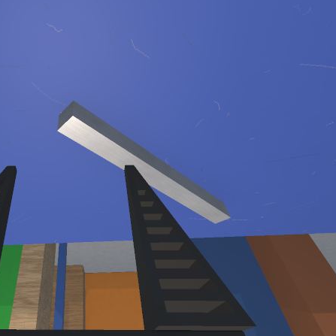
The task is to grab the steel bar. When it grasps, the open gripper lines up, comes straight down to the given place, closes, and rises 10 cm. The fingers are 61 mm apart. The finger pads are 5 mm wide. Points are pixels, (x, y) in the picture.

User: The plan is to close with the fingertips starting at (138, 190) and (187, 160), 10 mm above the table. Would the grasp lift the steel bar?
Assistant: Yes
